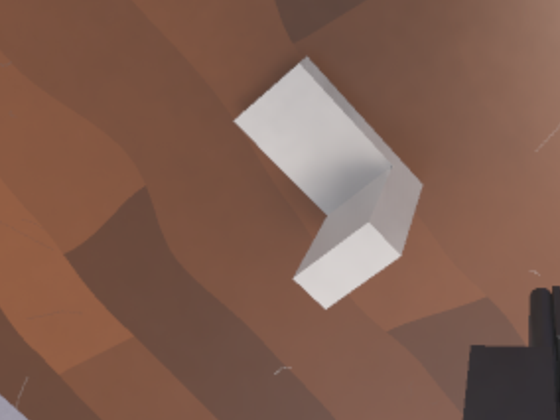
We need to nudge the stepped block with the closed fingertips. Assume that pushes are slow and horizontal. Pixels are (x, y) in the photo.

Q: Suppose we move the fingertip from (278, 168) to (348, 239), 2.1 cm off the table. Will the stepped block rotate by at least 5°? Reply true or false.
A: true
